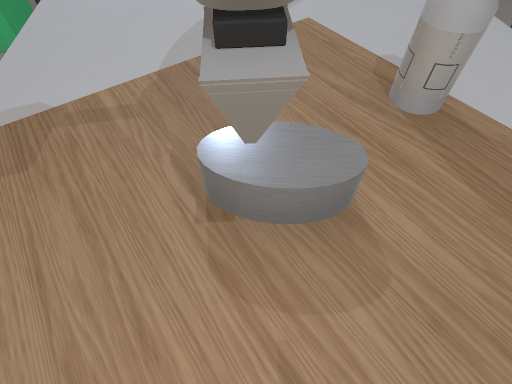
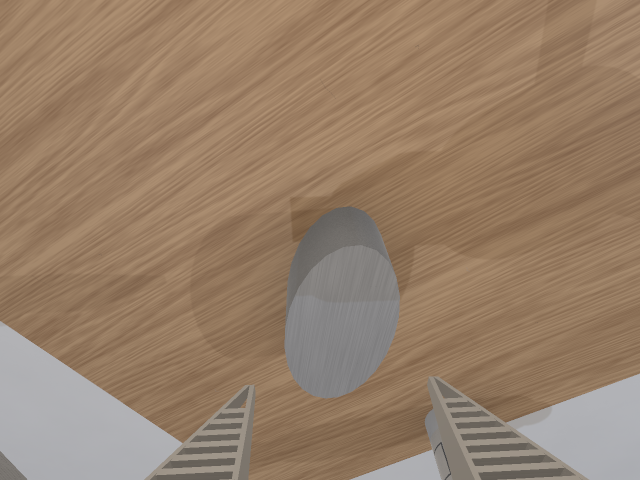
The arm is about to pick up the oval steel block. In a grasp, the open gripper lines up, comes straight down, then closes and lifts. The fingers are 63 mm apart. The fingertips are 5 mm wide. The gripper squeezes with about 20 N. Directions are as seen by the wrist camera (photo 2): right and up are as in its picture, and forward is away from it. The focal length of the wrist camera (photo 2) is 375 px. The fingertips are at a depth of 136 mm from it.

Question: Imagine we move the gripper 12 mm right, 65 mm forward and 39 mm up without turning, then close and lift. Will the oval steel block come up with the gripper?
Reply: No.

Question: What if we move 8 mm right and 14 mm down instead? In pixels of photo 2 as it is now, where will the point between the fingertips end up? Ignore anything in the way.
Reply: (362, 423)

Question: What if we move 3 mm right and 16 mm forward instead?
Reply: (347, 369)

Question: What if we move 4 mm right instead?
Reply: (354, 384)

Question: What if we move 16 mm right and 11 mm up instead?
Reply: (387, 354)

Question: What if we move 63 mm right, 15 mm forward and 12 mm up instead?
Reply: (495, 341)

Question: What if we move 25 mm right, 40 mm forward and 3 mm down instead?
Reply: (389, 358)

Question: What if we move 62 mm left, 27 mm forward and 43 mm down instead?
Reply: (197, 459)
